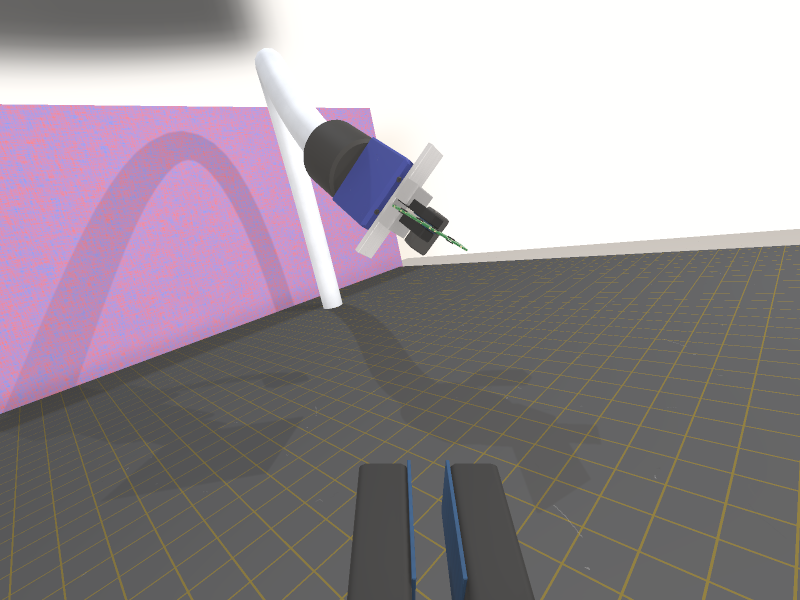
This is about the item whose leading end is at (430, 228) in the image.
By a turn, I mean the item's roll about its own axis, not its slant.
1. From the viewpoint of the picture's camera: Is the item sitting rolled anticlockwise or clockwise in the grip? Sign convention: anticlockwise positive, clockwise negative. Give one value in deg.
+5
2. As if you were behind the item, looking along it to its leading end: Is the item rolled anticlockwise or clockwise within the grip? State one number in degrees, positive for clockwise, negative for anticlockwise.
+5
